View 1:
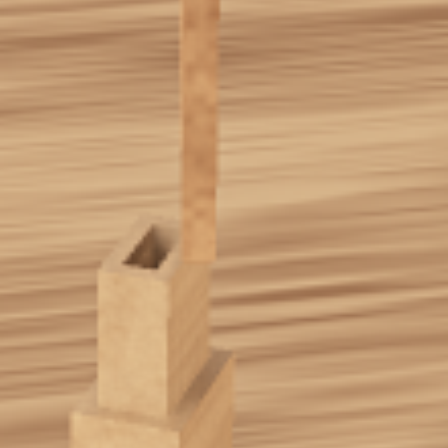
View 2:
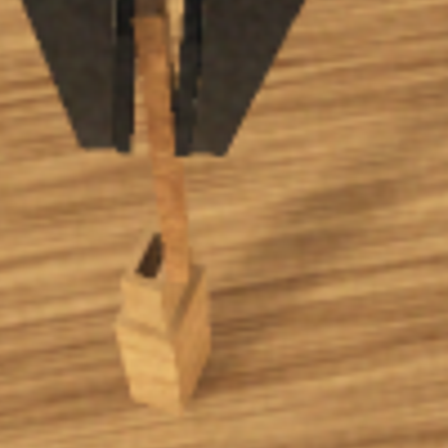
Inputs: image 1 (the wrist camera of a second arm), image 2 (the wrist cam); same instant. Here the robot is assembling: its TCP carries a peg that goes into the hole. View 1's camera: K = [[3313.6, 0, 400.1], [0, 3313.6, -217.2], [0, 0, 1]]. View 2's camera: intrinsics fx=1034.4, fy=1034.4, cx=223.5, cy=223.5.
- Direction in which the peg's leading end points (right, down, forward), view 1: [-0.03, 0.94, 0.35]
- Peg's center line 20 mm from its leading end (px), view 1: (199, 57)
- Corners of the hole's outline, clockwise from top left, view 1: (153, 224), (186, 230), (156, 270), (122, 264)
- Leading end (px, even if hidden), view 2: (178, 260)
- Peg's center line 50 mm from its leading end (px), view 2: (157, 69)
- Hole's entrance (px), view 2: (154, 255)
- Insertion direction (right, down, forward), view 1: [-0.03, 0.94, 0.35]
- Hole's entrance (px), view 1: (154, 247)
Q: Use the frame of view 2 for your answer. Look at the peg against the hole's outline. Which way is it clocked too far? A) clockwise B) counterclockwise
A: B
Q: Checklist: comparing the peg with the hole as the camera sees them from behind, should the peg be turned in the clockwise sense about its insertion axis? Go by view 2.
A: Yes
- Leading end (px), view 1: (197, 244)
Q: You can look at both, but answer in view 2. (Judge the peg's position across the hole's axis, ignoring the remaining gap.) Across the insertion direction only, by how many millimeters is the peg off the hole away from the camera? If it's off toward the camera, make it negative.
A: -2.1 mm
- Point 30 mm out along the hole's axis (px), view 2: (139, 154)
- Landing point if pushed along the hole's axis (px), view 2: (178, 263)
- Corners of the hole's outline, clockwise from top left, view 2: (154, 231), (173, 237), (154, 280), (134, 273)
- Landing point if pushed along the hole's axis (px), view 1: (197, 254)
